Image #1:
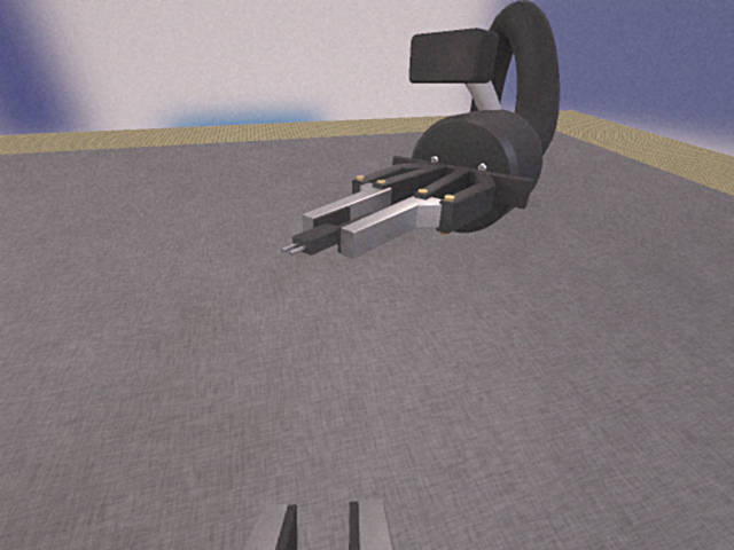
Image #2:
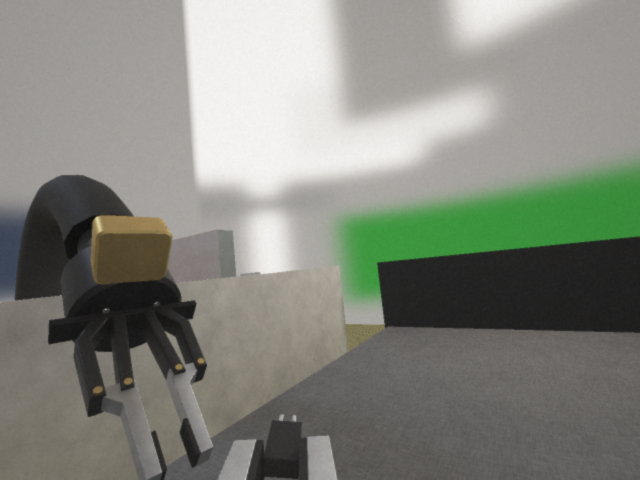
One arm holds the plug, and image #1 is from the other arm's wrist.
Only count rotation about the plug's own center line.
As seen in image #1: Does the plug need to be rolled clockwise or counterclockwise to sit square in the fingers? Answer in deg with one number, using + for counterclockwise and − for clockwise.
-6

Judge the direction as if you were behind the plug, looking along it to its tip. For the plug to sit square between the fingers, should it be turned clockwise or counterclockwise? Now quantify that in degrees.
counterclockwise, 6°

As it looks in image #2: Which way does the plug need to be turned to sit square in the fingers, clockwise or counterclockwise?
counterclockwise
